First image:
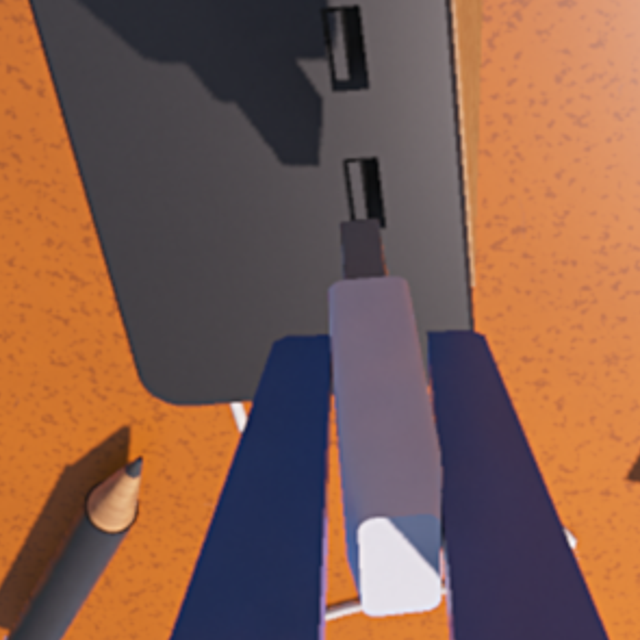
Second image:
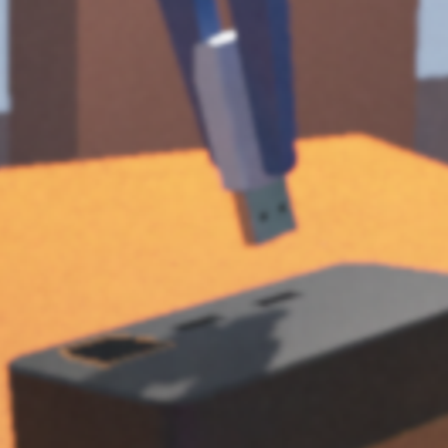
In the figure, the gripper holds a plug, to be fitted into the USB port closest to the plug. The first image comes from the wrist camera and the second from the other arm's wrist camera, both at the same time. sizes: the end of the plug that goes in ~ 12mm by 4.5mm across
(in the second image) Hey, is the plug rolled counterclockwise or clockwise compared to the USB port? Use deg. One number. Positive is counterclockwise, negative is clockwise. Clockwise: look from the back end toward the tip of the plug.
-4
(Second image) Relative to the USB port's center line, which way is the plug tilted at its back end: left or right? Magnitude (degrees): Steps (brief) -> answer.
Tip at x=271, y=238
30 mm back along its center line: x=238, y=97
If it were straight, that would be at x=263, y=92
The difference has a component of 25.0 px left
At about 5.01 px/mm, that's 25.0 / 5.01 = 5.0 mm
Its back end leans asin(5.0 / 30) = 10° that way, so its tip points right
Final answer: 10° left
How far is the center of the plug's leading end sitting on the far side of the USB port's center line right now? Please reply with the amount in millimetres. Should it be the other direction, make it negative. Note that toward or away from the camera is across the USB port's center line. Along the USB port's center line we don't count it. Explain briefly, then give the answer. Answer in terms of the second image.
The second image: tip at x=271, y=238, USB port at x=277, y=298
The first image: tip at x=360, y=262, USB port at x=364, y=194
Let g be the gap along the axis, d the offset away from the second image's camera, and s the offset to the right in the second image
s ≈ -0.4 mm
In the second image it looks 12.3 mm out along the axis: 0.97 g + 0.23 d = 12.3
In the first image it looks -0.5 mm across the axis (right is positive): 0.76 d - 0.65 s = -0.5
Solving: g = 12.9 mm, d = -1.0 mm
Final answer: -1.0
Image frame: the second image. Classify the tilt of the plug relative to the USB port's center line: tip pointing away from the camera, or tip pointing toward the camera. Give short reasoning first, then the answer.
If it were straight, the plug would be seen about 78° from end-on
It's seen about 76° from end-on
Its back end leans 78 - 76 = 2° toward the camera, so its tip points away from the camera
Final answer: Away
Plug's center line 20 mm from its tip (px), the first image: x=376, y=380
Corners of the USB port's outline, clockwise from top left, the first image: x=340, y=159, x=378, y=156, x=387, y=228, x=351, y=231
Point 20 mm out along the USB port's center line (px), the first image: x=365, y=313
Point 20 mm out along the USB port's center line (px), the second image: x=271, y=203
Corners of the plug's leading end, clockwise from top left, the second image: x=243, y=247, x=285, y=229, x=300, y=229, x=257, y=248
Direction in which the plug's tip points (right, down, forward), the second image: [0.23, 0.96, 0.18]
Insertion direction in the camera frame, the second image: [0.06, 0.99, 0.15]
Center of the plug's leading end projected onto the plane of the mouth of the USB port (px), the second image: x=275, y=300
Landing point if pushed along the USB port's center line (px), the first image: x=360, y=189
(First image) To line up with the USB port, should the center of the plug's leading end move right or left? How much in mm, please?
0.5 mm right
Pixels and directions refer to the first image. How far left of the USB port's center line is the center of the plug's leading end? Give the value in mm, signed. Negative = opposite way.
0.5
